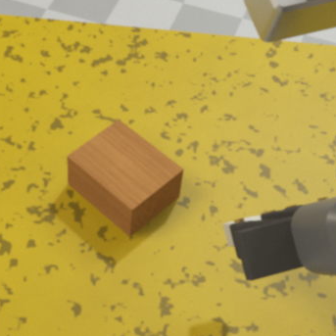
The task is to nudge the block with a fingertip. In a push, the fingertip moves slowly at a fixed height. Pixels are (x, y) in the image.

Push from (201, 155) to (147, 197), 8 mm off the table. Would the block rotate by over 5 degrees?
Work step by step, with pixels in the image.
In the image, it goes mostly left.
The center of mass is at (124, 176). Projected to the push's height, it's at (123, 182).
The push's line passes below the center of mass.
Pushing left, below the center of mass, turns it clockwise.
Answer: Yes.
